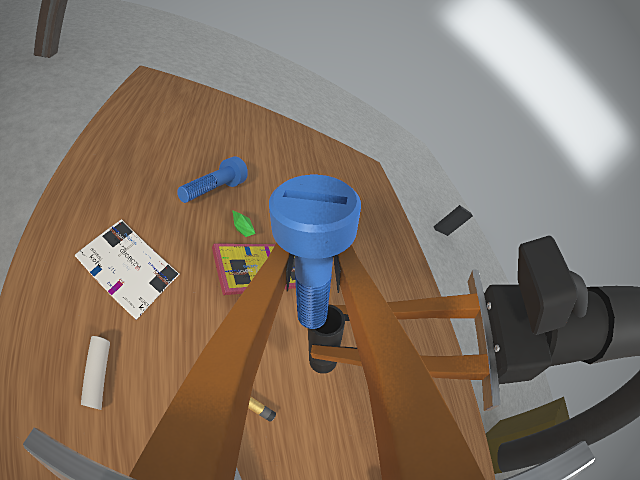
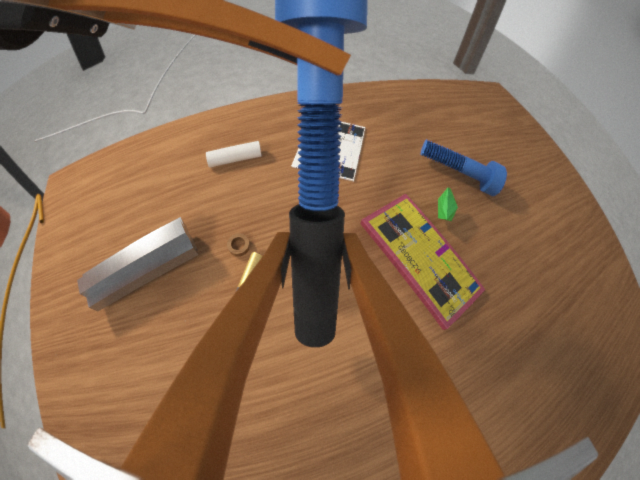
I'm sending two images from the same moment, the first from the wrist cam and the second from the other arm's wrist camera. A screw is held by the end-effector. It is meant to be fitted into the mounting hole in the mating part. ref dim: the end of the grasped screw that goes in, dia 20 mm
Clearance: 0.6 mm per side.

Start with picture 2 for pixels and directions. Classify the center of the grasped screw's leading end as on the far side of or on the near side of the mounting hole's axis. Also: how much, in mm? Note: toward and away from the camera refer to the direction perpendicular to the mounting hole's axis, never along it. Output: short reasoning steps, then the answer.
Picture 2: leading end at (318, 202), mounting hole at (317, 211)
Picture 1: leading end at (312, 316), mounting hole at (326, 319)
Let g be the gap along the axis, d the offset away from picture 2's camera, and s the offset to the right in picture 2
s ≈ 0.6 mm
In picture 2 it looks 4.3 mm out along the axis: 0.91 g + 0.41 d = 4.3
In picture 1 it looks -9.6 mm across the axis (right is positive): -1.0 d + 0.09 s = -9.6
Solving: g = 0.4 mm, d = 9.7 mm
=> 9.7 mm to the far side

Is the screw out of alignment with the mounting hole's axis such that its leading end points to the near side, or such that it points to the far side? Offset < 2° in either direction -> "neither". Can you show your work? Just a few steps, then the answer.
If it were straight, the screw would be seen about 67° from end-on
It's seen about 66° from end-on
Its rear end leans 67 - 66 = 1° to the near side, so its leading end points to the far side
=> neither

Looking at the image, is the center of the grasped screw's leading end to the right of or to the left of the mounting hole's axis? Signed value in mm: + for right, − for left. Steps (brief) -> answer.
Leading end at (318, 202), mounting hole at (317, 211)
Gap along the axis ≈ 0.3 mm
Pushed straight in, it lands at (318, 203)
Its miss has a component of 1.3 px right
Scale that way ≈ 2.13 px/mm
Offset = 1.3 / 2.13 = 0.6 mm
=> 0.6
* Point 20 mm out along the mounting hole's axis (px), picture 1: (327, 304)
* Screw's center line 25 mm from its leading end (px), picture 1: (312, 296)
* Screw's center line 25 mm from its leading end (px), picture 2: (319, 152)
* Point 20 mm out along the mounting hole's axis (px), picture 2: (317, 169)
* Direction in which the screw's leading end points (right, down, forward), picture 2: [-0.01, 0.85, 0.52]
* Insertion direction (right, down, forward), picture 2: [-0.01, 0.86, 0.51]
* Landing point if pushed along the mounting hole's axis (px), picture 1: (312, 316)

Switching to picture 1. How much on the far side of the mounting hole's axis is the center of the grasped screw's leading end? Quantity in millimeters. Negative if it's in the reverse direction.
2.0
